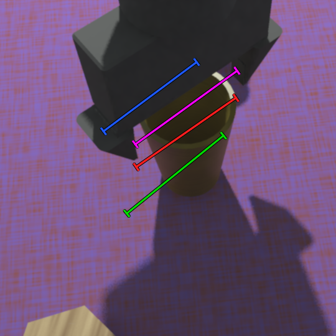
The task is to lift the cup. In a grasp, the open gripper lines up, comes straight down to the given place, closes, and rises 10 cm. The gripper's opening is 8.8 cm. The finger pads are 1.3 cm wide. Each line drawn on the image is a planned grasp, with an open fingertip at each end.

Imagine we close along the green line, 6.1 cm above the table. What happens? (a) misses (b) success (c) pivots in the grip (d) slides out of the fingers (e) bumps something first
e
